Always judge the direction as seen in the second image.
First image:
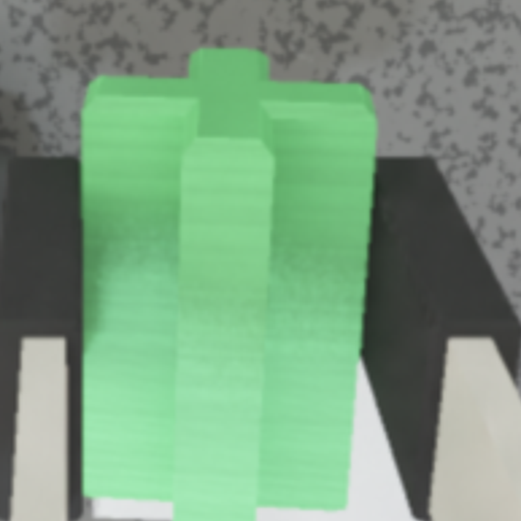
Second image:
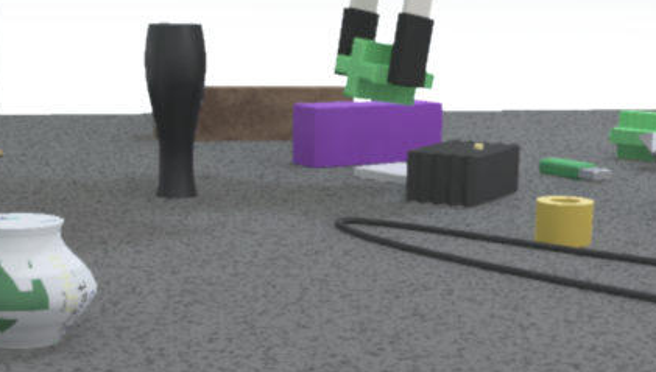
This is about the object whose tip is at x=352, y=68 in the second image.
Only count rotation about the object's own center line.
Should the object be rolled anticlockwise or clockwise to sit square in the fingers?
Anticlockwise
